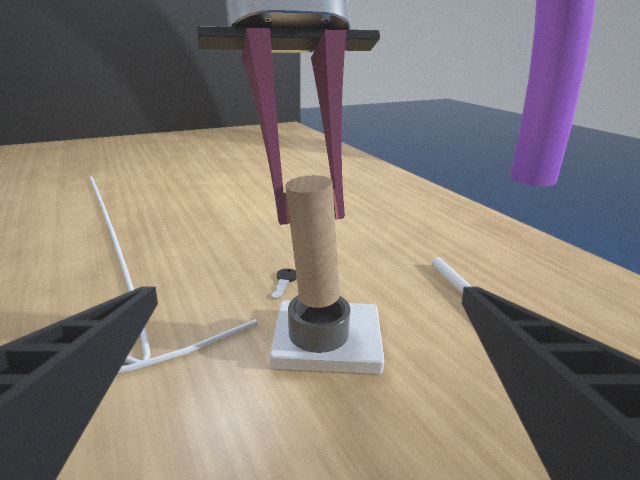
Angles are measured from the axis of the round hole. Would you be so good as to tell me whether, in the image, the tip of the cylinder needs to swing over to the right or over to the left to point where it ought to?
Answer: It needs to swing 6° over to the left.
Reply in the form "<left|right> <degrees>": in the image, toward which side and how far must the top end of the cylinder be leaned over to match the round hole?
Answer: right 6
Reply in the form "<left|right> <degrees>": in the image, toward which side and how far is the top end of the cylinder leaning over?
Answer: left 6
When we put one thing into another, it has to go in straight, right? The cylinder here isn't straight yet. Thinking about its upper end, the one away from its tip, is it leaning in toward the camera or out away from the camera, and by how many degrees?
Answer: In toward the camera, 2 degrees.
